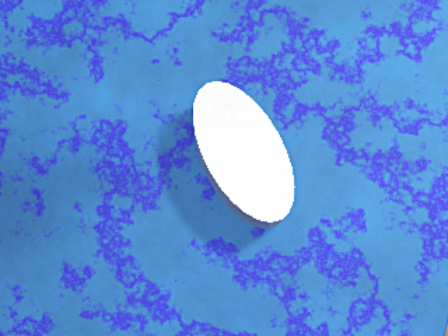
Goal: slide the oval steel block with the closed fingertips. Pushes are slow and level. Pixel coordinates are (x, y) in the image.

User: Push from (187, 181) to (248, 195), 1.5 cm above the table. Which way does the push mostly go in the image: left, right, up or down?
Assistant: right

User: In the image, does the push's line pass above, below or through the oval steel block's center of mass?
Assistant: Below it

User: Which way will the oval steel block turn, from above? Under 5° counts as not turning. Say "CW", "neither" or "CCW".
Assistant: CCW
